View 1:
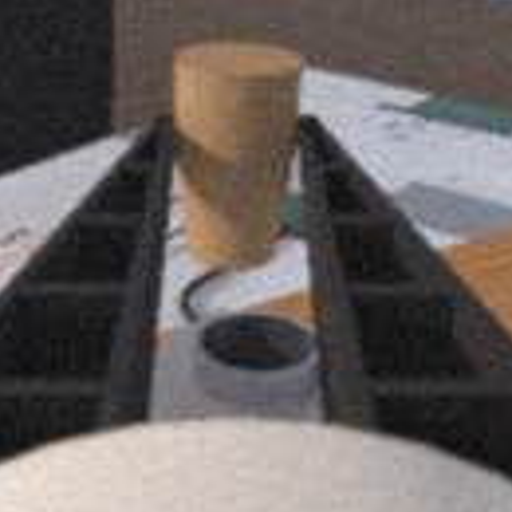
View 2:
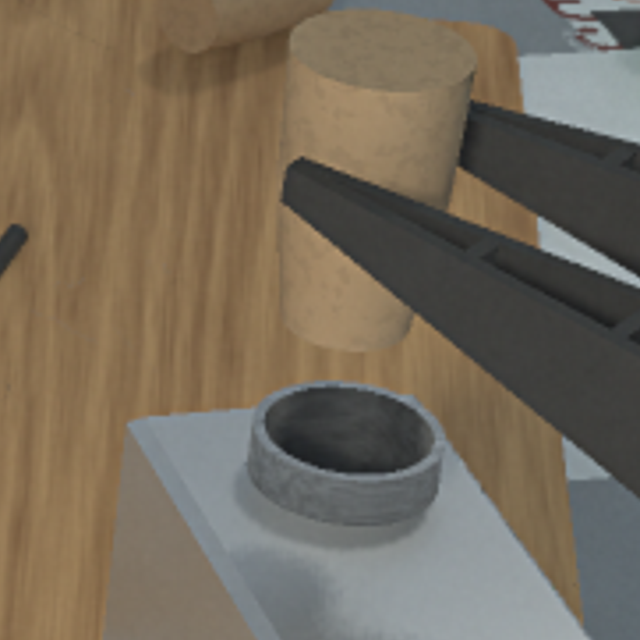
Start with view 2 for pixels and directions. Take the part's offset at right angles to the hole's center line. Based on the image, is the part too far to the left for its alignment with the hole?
Yes
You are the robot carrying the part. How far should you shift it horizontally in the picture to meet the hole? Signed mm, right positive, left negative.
+2.4 mm
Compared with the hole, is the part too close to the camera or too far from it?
Too close
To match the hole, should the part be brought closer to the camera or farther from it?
Farther
